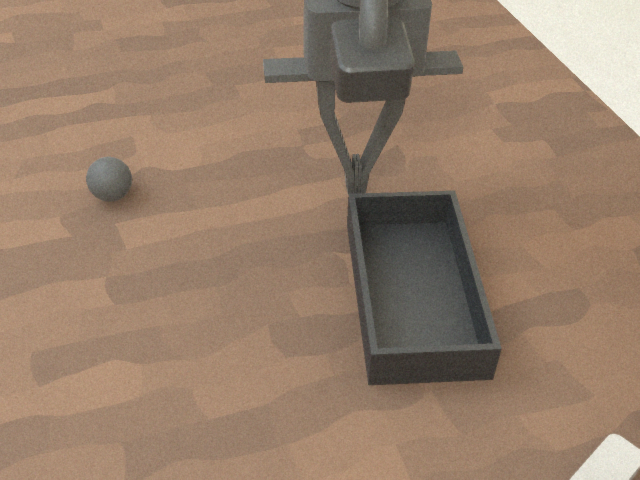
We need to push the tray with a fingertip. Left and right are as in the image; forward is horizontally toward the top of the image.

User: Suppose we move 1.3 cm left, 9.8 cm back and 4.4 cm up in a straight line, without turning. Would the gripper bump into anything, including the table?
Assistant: Yes.
